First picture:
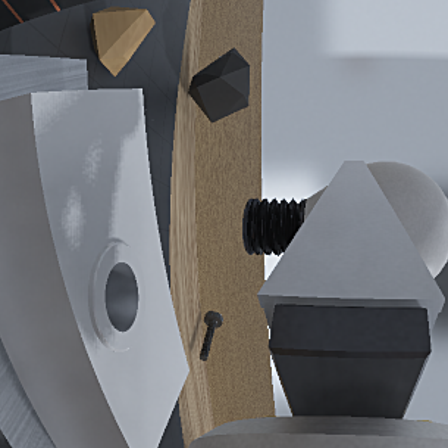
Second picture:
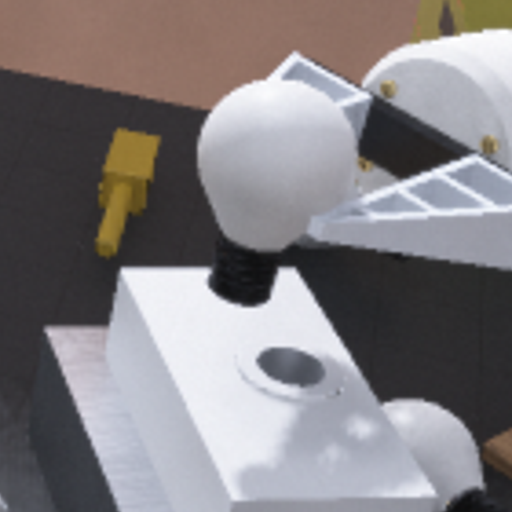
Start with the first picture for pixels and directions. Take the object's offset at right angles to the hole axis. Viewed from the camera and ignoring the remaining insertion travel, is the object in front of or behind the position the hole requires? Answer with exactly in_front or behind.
behind

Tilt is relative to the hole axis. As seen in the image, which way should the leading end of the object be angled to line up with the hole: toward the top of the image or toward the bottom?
bottom

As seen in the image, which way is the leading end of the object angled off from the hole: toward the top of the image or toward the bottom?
top

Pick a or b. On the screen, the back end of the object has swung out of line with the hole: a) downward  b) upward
a

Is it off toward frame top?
Yes

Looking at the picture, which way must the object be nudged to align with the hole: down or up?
Down

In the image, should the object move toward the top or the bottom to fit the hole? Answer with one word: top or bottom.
bottom

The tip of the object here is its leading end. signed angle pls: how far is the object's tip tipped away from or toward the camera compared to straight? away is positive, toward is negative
+3.3°
